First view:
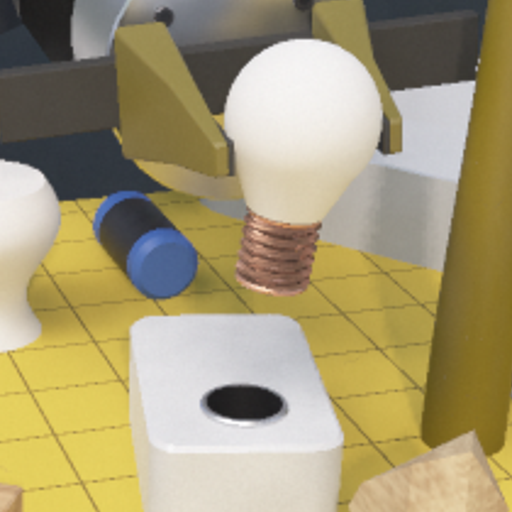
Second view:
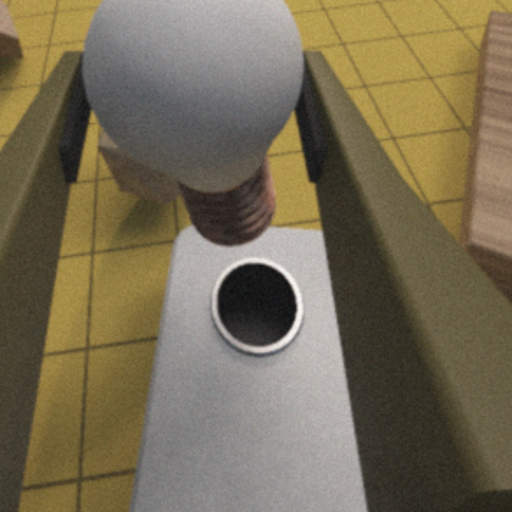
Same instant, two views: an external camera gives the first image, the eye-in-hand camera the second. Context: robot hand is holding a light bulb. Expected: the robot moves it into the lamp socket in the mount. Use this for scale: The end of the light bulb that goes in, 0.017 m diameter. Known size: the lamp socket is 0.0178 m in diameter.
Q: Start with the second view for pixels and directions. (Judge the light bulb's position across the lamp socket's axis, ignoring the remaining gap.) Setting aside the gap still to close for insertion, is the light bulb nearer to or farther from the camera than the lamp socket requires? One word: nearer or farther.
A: farther
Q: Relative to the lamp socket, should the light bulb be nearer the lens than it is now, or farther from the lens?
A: Nearer
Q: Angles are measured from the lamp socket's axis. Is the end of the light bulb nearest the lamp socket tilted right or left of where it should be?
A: right
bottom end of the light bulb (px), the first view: (271, 282)
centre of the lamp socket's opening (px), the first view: (244, 402)
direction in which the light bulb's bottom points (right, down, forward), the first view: [-0.13, 0.88, 0.45]
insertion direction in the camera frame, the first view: [-0.01, 0.89, 0.45]
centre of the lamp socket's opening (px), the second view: (256, 301)
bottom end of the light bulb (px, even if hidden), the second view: (233, 207)
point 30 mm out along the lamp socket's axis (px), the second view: (254, 223)
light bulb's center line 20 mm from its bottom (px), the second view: (213, 136)
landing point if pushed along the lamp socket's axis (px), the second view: (238, 288)
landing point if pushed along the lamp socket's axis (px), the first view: (263, 407)
